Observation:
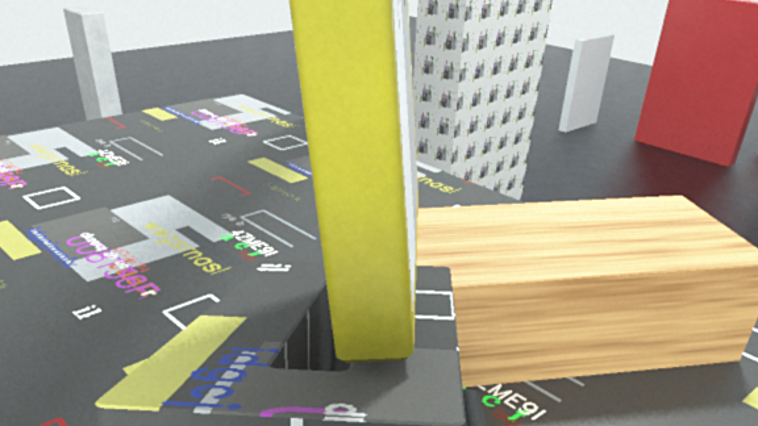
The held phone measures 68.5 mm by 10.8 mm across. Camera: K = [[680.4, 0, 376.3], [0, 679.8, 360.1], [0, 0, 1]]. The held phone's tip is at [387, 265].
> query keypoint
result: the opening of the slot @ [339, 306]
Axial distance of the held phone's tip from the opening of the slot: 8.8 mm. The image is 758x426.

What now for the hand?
Tilt the held phone's rear end 6° right and 12° away from the camera, pivoting on its tip. Move the held phone 8.6 mm left and 3.6 mm away from the camera. Then guide it straight in.
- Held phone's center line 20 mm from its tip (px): [377, 153]
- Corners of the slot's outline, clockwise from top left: [335, 268], [383, 270], [347, 371], [267, 367]
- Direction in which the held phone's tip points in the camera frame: [0.08, 0.85, 0.52]
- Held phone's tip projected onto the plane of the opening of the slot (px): [385, 312]
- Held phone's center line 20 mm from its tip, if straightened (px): [390, 149]
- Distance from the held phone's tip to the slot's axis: 9.3 mm
